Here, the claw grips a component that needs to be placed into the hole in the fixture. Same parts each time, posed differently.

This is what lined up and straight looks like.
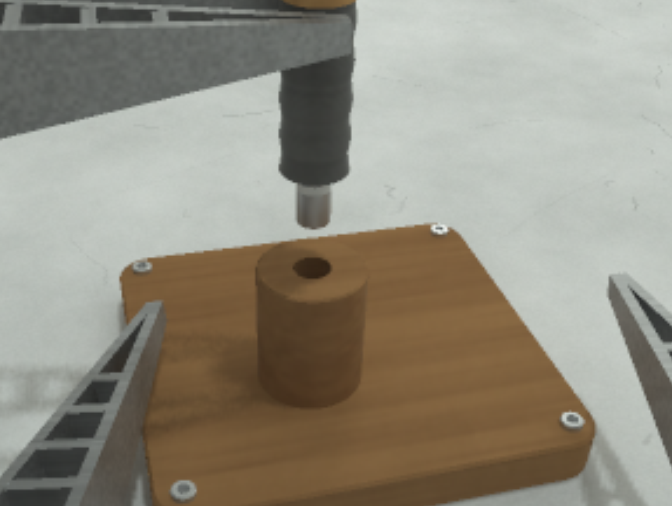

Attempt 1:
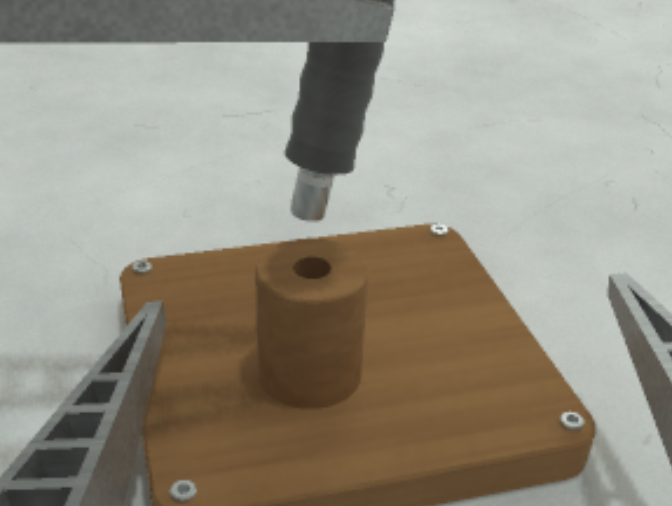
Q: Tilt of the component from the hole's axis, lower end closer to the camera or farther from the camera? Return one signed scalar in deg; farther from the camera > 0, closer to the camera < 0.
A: -5.8
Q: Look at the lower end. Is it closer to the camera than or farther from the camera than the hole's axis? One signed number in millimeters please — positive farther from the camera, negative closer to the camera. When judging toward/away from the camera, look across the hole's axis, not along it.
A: -1.3
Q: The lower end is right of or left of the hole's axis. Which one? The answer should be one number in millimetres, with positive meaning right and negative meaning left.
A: -1.1
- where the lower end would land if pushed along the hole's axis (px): x=305, y=271
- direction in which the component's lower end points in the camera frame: [-0.21, 0.83, 0.51]

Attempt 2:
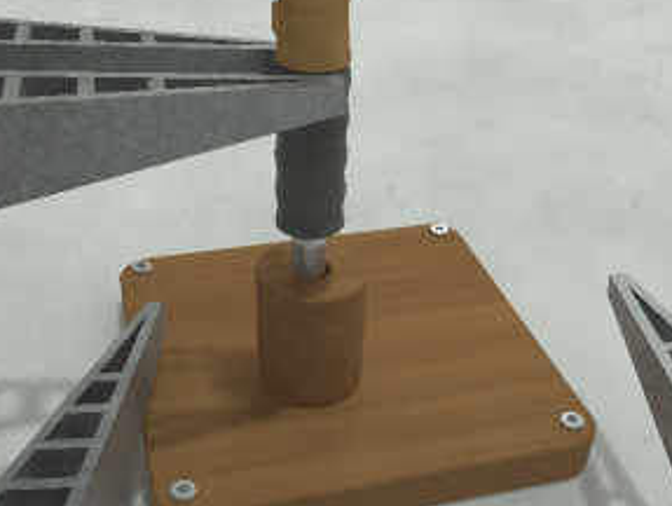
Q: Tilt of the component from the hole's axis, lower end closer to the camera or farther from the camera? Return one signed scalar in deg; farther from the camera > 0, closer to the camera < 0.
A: 0.0
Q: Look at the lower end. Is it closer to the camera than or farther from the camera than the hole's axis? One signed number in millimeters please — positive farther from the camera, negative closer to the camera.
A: -3.7
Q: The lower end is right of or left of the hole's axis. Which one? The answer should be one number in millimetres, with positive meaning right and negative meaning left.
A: -0.6
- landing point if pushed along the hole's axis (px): x=308, y=278
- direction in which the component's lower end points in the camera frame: [-0.02, 0.79, 0.61]

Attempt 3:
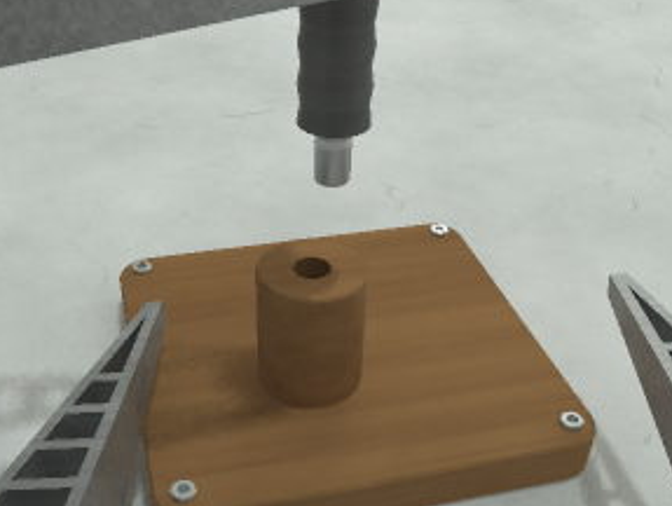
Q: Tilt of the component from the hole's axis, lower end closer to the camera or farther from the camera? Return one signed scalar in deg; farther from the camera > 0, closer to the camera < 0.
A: 0.0
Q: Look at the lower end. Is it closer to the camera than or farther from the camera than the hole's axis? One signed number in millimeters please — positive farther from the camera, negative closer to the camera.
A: -3.3
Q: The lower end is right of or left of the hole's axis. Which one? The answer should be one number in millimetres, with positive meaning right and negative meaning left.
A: +3.0
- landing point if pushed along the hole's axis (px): x=328, y=278
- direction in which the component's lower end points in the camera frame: [-0.02, 0.79, 0.61]

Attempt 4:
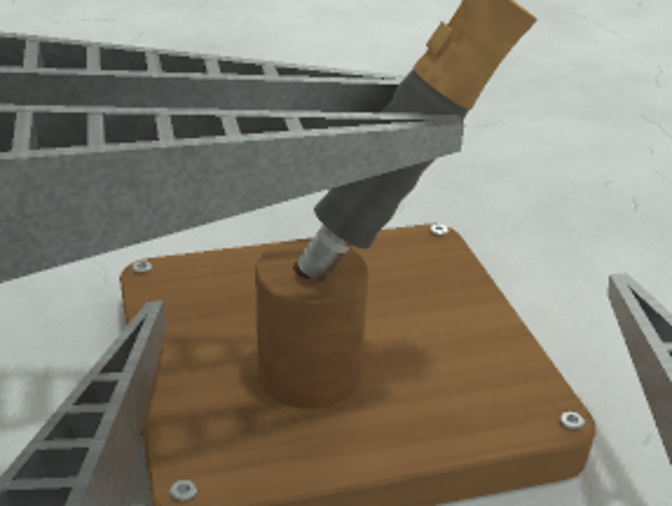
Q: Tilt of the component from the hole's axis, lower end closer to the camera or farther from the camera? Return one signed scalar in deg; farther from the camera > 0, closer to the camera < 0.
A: -8.0
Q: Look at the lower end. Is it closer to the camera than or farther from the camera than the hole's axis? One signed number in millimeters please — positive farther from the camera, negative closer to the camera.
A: -3.5
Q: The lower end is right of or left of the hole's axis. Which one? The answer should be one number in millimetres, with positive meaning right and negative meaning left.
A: -0.1
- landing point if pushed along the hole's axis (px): x=311, y=278
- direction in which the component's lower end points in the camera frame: [-0.54, 0.73, 0.42]

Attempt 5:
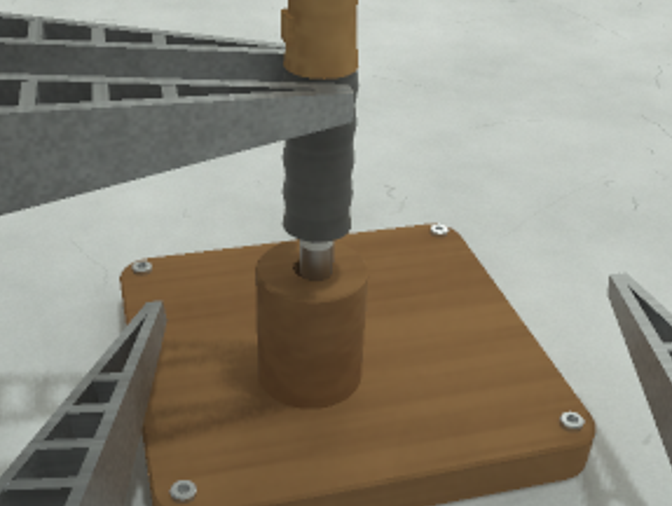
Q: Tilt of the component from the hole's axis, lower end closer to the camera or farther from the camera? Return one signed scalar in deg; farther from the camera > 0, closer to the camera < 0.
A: 0.0
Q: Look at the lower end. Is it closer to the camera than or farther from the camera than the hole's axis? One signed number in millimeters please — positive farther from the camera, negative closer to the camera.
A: -1.7
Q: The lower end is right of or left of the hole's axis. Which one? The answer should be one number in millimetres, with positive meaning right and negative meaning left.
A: +0.7
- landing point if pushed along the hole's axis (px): x=315, y=272
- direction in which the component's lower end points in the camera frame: [-0.02, 0.79, 0.61]

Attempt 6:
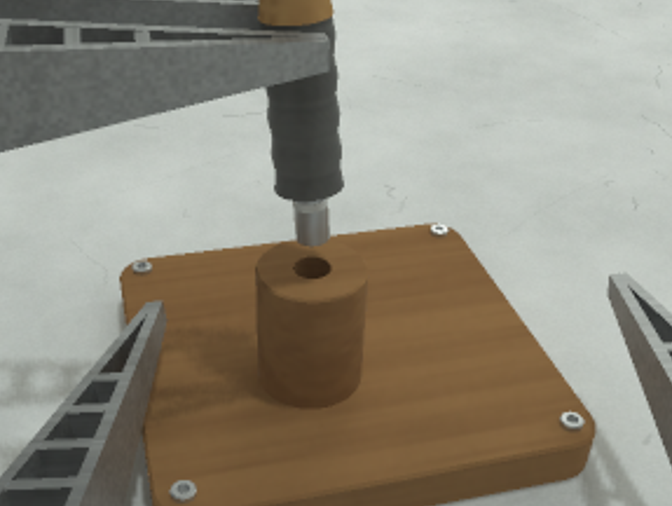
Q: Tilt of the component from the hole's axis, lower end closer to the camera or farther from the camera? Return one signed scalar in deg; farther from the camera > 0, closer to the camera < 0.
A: -3.9
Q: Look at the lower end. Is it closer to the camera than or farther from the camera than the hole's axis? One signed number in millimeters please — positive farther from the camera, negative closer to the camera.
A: -0.4
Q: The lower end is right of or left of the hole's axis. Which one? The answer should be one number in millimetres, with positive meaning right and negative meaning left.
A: +0.1
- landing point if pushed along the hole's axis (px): x=312, y=268
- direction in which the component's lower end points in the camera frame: [0.07, 0.83, 0.55]
